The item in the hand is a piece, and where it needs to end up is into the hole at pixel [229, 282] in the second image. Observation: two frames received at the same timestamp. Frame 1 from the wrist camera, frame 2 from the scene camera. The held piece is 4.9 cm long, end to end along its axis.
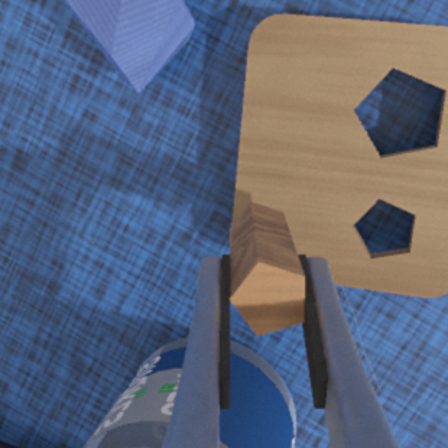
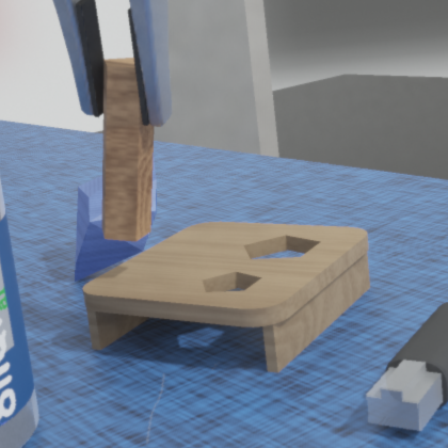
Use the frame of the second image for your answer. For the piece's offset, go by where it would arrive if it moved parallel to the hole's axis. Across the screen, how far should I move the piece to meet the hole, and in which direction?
27 mm to the right
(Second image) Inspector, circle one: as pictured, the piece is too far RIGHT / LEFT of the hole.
Left
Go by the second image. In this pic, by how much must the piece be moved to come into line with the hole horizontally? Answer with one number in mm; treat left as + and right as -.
-27 mm
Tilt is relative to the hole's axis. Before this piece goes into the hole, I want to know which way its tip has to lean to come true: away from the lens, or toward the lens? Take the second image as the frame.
Toward the lens
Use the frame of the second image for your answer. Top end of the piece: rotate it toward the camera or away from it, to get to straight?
Away
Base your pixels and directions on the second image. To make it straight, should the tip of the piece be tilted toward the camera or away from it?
The tip should be tilted 6.0° toward the camera.
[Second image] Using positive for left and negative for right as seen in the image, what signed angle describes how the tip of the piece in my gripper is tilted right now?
8.8°
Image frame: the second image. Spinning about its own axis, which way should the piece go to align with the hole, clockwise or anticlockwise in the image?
It should go clockwise.
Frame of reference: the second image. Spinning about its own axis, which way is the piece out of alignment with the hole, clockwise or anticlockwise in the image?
It's out anticlockwise.
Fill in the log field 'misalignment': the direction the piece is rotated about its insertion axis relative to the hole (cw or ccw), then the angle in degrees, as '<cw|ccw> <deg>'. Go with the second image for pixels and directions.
ccw 5.1
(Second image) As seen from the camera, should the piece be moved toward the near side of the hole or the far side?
near
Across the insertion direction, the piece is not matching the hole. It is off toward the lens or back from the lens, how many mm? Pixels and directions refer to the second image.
Back from the lens, 17 mm.
